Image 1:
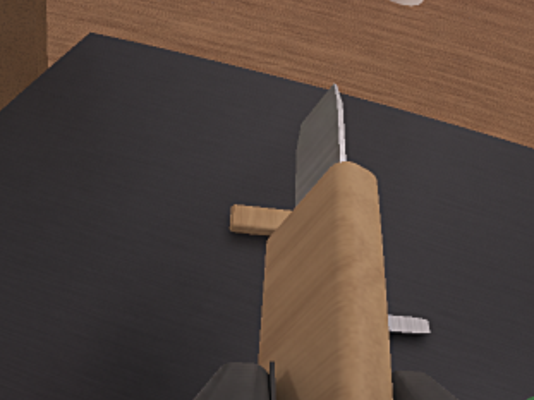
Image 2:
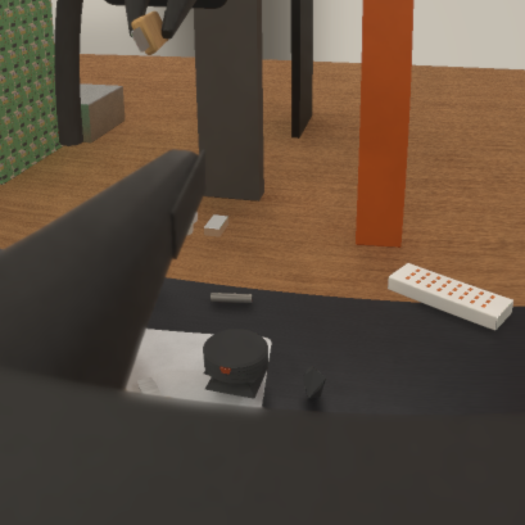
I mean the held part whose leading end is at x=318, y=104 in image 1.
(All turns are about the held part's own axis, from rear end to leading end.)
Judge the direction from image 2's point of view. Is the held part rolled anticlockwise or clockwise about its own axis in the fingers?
anticlockwise
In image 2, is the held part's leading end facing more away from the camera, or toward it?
toward
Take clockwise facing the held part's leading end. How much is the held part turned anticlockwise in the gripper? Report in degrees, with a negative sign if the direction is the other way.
28.8
